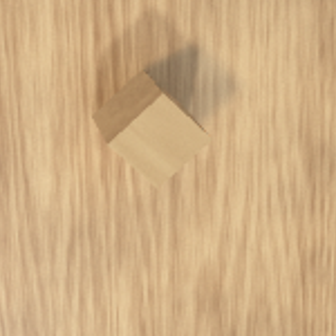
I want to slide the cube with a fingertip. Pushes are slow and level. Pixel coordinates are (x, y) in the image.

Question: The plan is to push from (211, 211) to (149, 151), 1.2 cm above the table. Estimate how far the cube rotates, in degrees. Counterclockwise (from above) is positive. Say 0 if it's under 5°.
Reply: -18
